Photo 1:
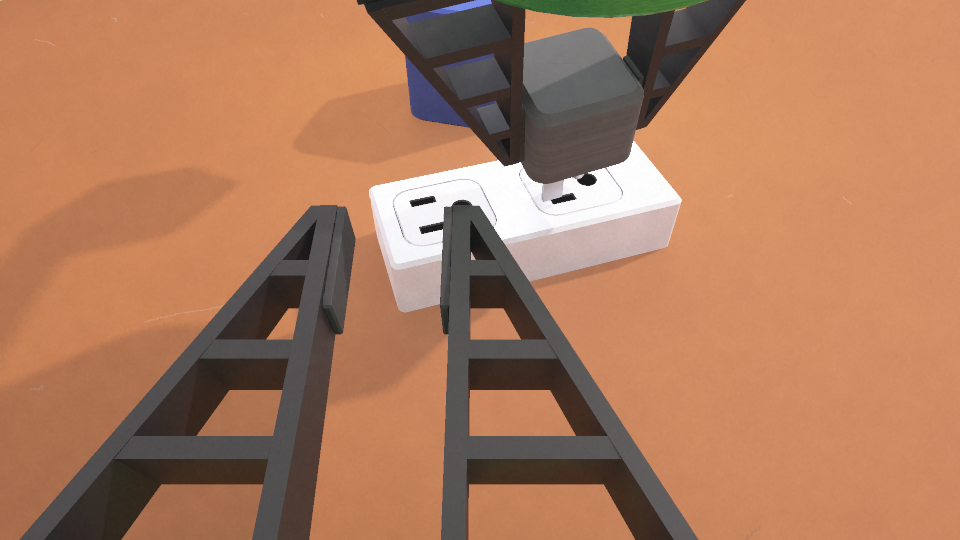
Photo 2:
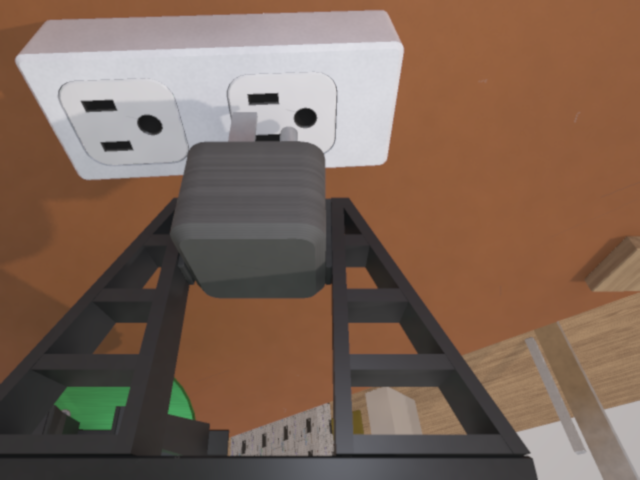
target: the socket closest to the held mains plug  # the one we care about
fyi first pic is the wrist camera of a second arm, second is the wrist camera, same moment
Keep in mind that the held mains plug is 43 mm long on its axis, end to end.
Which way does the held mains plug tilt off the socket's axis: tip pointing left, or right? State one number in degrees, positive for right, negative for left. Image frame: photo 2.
+4.2
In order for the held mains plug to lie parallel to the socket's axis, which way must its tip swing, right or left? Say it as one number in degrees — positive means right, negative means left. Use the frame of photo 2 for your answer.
-4.2
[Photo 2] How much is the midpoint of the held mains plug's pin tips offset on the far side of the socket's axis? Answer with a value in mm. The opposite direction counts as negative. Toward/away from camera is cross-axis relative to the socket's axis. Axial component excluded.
+2
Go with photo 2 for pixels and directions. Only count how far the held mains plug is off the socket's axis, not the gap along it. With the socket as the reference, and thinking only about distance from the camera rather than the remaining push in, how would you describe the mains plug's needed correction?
Closer to the camera
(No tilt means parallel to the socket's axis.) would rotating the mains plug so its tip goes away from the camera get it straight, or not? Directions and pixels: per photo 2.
yes
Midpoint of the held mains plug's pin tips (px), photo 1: (559, 179)
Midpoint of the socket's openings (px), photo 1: (570, 183)
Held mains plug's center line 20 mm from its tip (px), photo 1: (563, 133)
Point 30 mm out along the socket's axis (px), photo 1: (580, 102)
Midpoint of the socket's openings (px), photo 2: (284, 119)
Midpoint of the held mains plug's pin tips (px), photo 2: (267, 131)
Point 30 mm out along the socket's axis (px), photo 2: (287, 192)
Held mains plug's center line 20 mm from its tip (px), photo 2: (262, 189)
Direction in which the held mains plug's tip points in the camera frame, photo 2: [0.00, -0.85, 0.53]
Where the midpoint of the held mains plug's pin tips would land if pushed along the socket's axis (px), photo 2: (267, 123)
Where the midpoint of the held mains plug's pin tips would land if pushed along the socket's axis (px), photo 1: (558, 188)
